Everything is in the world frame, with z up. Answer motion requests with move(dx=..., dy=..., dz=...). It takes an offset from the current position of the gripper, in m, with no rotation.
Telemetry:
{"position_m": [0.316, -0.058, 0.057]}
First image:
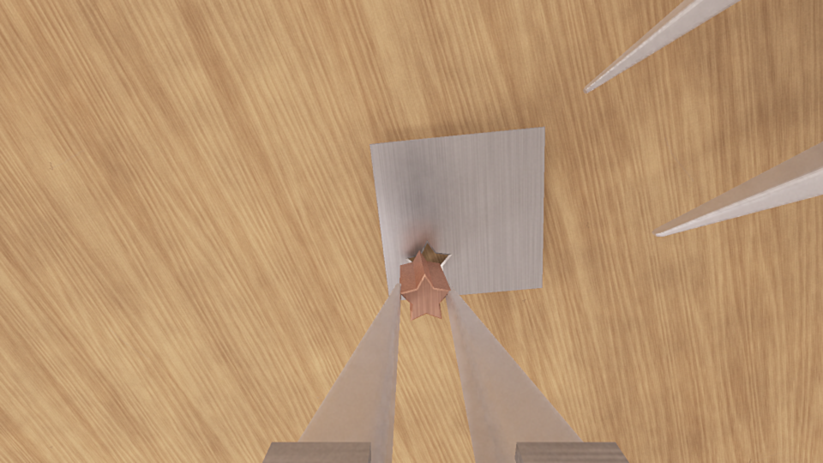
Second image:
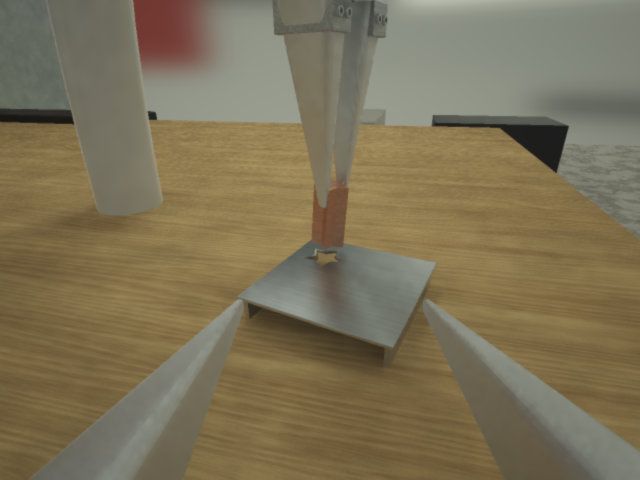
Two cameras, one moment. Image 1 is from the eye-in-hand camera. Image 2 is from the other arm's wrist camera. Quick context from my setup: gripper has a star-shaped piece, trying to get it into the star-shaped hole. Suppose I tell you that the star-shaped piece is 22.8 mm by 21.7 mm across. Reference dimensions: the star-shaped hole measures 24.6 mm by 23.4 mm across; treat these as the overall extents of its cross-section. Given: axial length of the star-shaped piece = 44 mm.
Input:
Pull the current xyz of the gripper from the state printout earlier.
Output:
[0.316, -0.058, 0.057]
